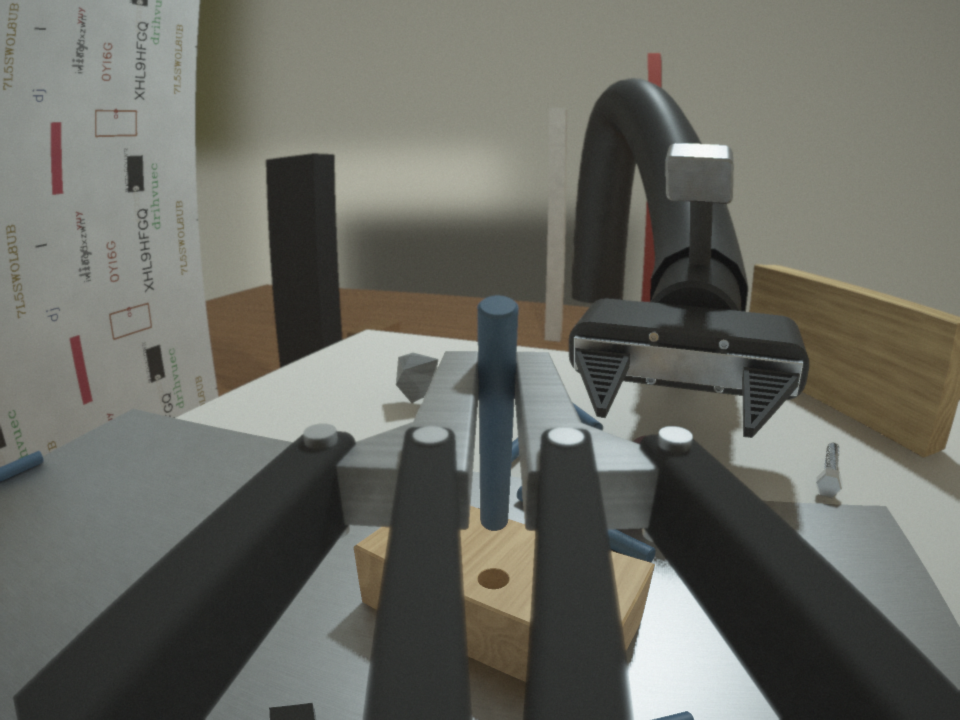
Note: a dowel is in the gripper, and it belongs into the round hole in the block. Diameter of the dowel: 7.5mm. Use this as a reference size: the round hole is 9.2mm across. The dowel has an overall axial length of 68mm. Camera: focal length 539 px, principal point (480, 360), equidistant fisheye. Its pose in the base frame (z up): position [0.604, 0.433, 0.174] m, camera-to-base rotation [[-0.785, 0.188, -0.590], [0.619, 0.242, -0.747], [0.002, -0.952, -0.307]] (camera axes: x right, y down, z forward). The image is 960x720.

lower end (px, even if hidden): (494, 520)
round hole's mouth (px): (493, 578)
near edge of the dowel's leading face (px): (494, 530)
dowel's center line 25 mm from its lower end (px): (495, 460)
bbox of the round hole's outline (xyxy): [477, 568, 509, 588]
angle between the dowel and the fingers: 71°
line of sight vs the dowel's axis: 34°
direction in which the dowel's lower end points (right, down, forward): [0.01, 0.78, 0.63]
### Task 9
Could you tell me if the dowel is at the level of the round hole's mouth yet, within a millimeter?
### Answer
no
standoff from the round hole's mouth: 21.6 mm
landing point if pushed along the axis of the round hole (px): (493, 580)
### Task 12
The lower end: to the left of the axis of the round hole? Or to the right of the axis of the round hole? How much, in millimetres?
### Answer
0.1 mm left
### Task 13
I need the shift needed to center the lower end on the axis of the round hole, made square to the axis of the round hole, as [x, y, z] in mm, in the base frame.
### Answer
[-0.7, -0.7, 0.0]
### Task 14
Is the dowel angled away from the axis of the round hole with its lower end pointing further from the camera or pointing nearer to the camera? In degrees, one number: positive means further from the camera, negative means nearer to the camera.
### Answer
21
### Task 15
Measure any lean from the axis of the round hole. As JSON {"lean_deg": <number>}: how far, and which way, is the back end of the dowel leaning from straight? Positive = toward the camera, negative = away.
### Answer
{"lean_deg": 21}
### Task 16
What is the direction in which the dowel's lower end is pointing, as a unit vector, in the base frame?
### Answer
[-0.23, -0.27, -0.93]
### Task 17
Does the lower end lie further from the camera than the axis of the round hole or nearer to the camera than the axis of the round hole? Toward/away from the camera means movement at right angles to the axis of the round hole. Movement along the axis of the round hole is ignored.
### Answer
nearer
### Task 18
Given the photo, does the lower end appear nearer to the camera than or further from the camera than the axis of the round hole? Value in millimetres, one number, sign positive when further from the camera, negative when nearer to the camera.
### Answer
-1.0
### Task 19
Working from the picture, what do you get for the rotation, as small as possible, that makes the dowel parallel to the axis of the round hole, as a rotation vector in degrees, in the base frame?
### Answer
[16, -13, 0]
